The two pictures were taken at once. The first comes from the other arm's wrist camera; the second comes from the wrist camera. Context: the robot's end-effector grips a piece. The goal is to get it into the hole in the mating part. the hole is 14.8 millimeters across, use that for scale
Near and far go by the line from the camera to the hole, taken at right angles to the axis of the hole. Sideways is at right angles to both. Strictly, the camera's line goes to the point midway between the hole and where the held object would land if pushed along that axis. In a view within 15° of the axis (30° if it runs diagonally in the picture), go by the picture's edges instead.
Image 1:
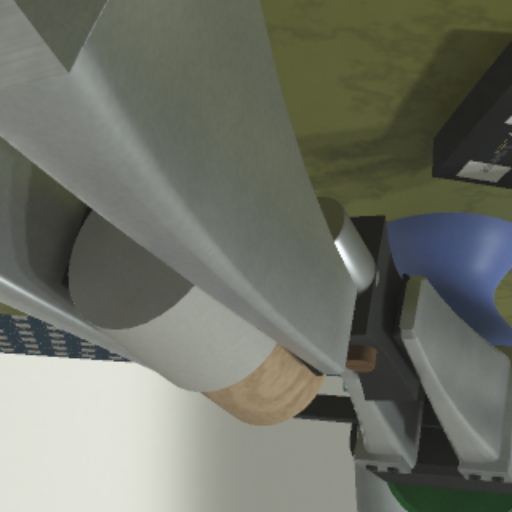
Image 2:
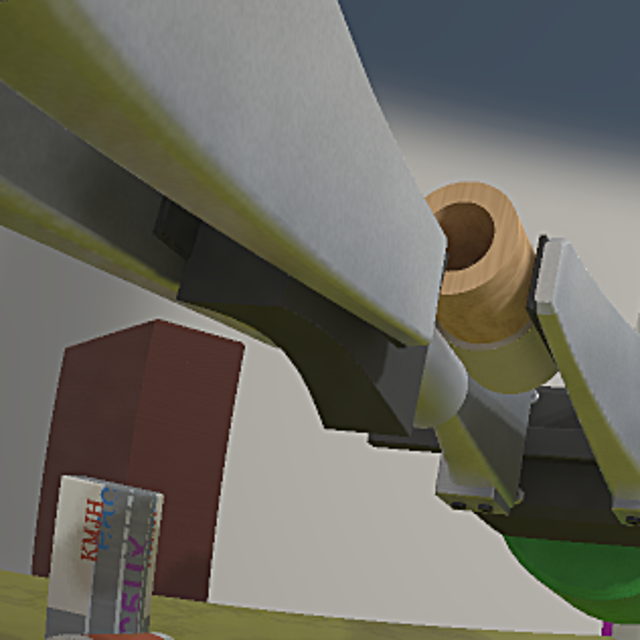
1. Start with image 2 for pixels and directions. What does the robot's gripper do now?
Shift the piece 1.96 cm right and 2.36 cm to the far side. Then slide it straight in.
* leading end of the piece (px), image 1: [312, 225]
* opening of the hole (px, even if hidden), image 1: [271, 363]
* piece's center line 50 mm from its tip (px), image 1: [383, 328]
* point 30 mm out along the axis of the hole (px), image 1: [328, 415]
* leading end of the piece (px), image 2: [429, 389]
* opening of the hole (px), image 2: [457, 236]
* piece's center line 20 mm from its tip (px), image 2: [387, 340]
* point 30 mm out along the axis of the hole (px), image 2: [404, 141]
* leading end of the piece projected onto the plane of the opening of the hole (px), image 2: [433, 393]
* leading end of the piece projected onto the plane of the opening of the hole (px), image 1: [309, 220]
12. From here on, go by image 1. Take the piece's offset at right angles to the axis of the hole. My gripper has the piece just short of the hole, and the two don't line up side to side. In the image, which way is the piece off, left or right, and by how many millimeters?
Right, 23.3 mm
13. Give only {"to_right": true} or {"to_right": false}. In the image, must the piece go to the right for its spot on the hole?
{"to_right": false}
